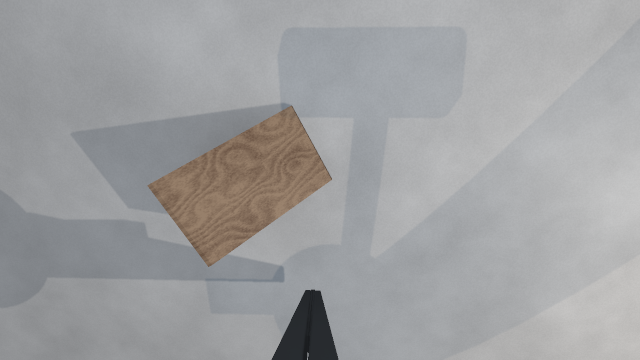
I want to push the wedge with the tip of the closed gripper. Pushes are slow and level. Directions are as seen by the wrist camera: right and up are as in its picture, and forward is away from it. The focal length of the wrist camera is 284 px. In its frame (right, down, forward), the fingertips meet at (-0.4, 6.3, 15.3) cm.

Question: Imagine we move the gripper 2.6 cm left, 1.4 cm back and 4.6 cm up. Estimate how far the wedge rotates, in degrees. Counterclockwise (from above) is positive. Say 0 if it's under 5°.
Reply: 0

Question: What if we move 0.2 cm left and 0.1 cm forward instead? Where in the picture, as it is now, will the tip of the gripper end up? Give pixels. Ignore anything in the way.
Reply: (308, 296)
